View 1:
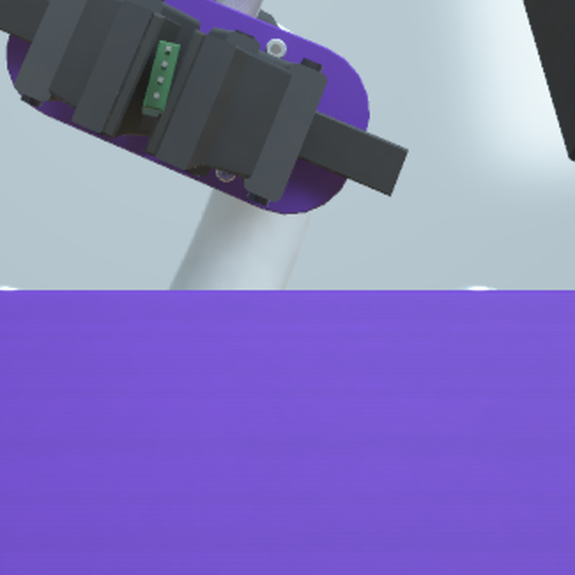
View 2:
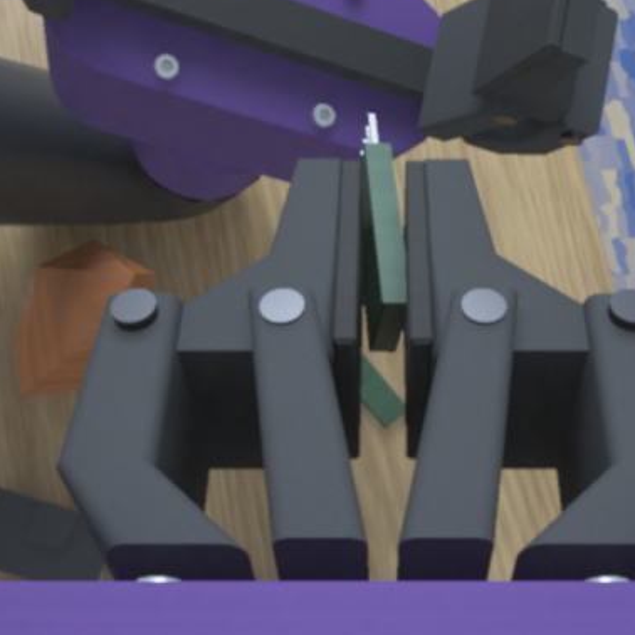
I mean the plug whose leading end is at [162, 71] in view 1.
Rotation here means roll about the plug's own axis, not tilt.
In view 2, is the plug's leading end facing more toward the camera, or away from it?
Away
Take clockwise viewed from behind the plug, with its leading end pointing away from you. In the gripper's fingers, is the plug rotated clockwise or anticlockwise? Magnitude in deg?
9.5° clockwise
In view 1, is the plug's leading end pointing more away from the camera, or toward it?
Toward
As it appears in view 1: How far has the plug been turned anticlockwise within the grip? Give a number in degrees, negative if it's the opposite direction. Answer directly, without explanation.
9.5
